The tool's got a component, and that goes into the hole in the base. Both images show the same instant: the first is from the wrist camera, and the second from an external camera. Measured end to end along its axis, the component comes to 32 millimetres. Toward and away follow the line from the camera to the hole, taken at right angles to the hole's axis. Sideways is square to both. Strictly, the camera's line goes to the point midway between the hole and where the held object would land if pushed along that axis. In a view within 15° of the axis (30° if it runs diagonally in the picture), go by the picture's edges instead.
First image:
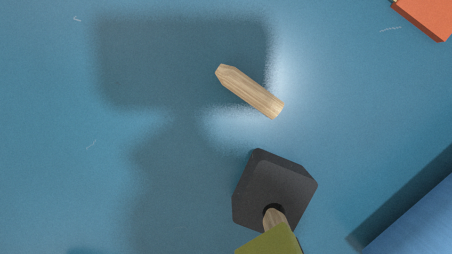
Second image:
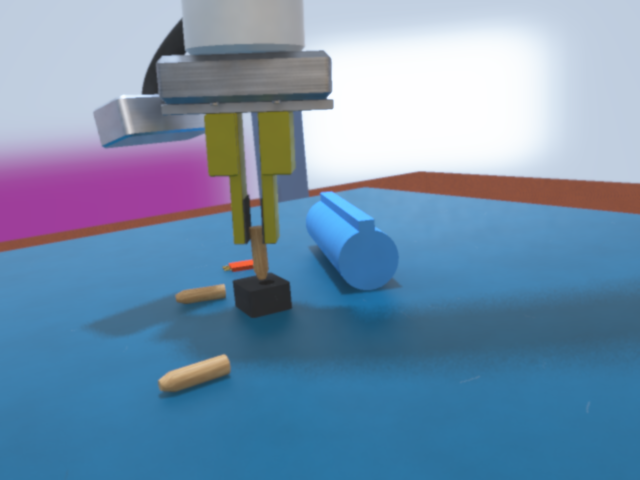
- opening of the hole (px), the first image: [273, 213]
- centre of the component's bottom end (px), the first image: [271, 213]
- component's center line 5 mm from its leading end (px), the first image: [274, 220]
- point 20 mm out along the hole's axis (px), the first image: [286, 247]
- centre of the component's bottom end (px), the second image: [262, 278]
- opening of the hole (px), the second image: [266, 282]
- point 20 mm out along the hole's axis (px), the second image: [263, 250]
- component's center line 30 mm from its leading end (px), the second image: [257, 230]
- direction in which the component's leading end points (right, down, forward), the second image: [0.08, 0.97, 0.22]
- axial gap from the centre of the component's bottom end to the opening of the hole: 0.003 m
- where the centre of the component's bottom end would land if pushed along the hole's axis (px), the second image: [262, 282]
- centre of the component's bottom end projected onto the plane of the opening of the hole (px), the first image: [270, 209]

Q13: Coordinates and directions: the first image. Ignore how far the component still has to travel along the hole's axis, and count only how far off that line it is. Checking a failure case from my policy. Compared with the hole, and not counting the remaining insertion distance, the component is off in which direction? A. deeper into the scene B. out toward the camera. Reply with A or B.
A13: B

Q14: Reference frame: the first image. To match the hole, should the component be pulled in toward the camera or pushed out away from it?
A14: Pushed out

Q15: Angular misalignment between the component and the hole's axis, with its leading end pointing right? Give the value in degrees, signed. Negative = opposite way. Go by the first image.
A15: 0.0

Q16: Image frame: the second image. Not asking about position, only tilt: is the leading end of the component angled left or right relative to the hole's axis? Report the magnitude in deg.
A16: 0.0°
